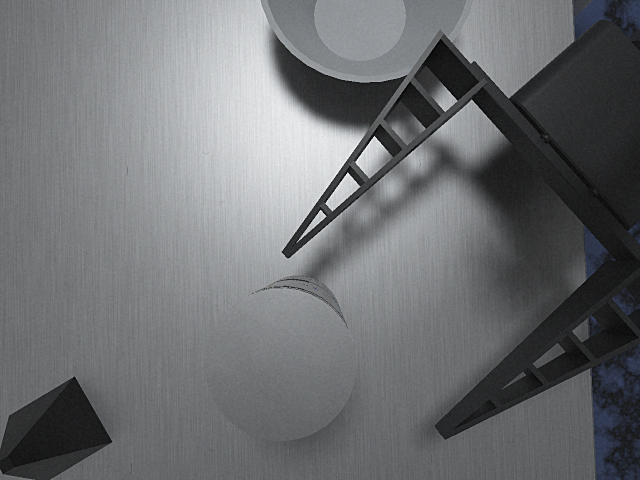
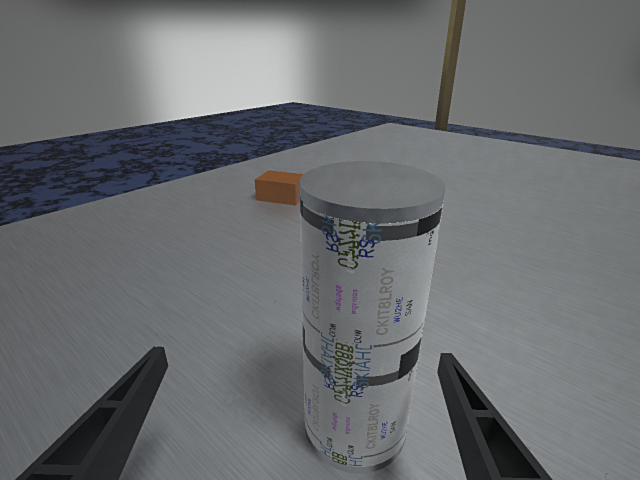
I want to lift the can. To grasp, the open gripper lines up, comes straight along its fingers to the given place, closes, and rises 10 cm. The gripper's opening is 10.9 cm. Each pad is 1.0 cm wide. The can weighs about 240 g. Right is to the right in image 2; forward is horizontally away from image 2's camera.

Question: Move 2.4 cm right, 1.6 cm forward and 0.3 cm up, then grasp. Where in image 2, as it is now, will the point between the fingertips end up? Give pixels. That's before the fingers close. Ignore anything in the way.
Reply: (359, 327)

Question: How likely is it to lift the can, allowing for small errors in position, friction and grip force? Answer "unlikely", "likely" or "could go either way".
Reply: likely
